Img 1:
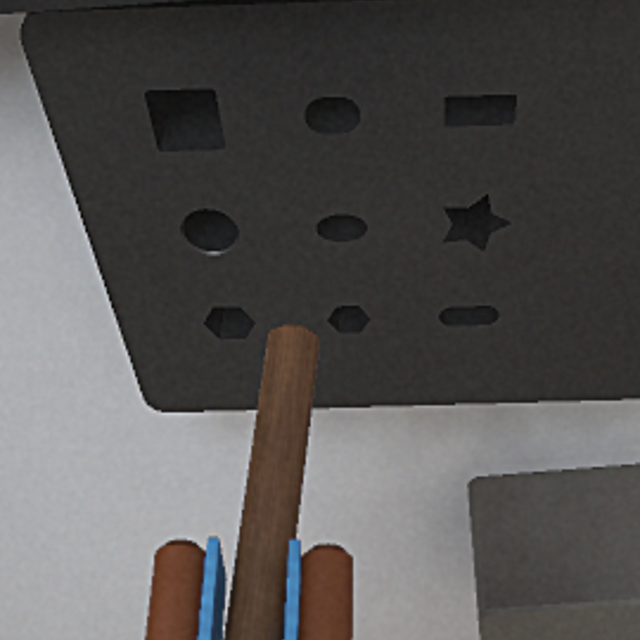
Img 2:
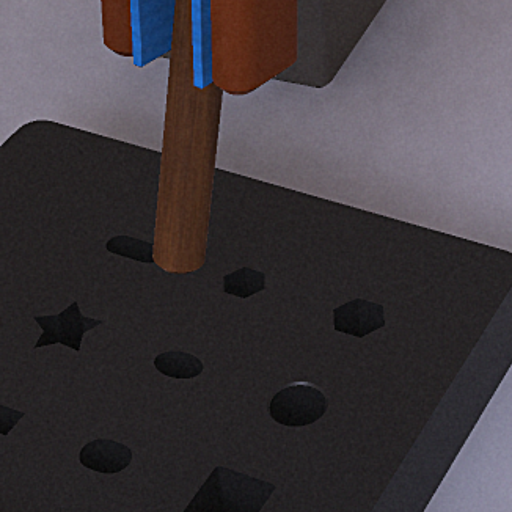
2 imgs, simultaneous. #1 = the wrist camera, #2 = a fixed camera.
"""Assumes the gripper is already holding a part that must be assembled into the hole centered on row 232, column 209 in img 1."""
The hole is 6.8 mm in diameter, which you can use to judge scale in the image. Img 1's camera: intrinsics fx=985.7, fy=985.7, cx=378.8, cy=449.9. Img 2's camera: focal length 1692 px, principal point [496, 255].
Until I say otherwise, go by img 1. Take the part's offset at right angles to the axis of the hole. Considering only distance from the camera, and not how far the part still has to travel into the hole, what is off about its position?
It is too close to the camera
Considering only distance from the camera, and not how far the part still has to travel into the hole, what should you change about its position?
Move it farther from the camera
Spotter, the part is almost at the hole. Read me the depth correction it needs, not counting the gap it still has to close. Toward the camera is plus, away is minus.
-5.1 mm
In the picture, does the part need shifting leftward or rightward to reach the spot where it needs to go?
It needs shifting leftward.
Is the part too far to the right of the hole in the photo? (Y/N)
Y
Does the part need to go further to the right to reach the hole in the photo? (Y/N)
N
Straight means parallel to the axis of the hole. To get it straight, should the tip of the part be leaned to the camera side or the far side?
Lean it 15° to the far side.
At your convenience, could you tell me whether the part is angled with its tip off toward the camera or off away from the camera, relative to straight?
Toward
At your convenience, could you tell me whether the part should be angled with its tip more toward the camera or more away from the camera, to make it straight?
Away
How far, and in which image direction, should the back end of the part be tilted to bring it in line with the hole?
3° to the right
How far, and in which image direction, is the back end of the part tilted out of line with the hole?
3° to the left
